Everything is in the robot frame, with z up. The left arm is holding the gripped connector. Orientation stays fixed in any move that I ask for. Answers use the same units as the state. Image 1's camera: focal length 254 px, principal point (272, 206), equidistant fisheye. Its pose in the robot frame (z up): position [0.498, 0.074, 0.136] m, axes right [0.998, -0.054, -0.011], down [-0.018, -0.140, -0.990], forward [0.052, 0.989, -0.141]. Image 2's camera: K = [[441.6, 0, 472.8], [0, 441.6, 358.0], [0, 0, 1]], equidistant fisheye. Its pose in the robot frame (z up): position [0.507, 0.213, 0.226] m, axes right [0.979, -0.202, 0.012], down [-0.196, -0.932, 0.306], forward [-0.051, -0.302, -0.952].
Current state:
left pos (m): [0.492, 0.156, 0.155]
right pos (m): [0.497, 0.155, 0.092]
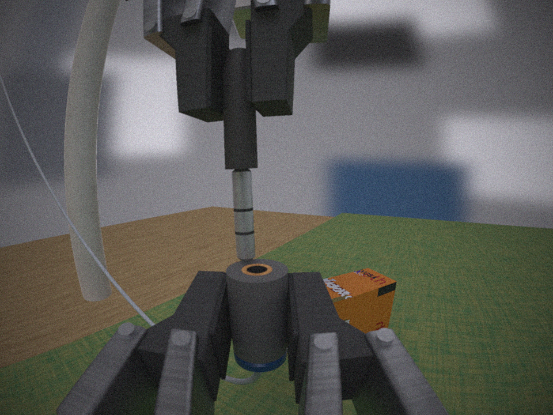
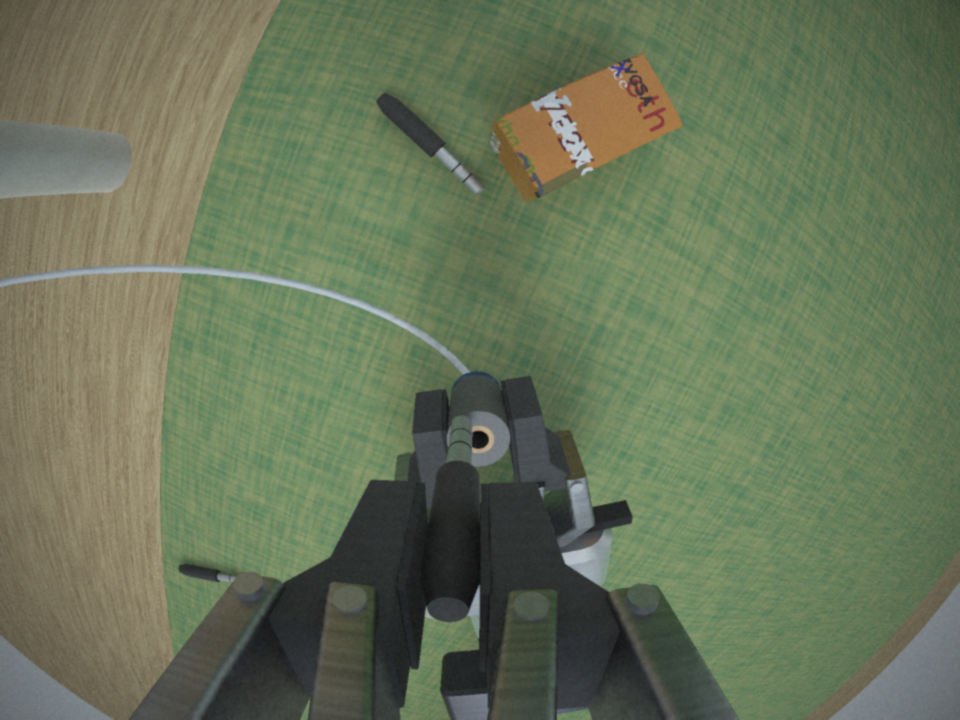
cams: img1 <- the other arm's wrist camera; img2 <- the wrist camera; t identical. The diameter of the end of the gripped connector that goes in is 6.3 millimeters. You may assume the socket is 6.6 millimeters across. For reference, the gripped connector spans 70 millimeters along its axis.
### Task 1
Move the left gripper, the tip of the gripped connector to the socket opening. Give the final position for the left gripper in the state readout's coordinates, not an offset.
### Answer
[0.496, 0.149, 0.154]
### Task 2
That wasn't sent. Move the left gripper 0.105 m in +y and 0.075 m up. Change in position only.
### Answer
[0.000, 0.105, 0.075]
